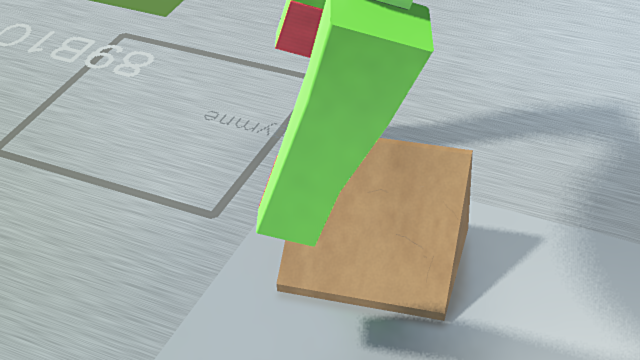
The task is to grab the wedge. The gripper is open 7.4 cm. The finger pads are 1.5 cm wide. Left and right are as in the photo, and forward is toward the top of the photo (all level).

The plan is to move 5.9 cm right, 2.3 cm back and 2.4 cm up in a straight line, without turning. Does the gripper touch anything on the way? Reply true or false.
false
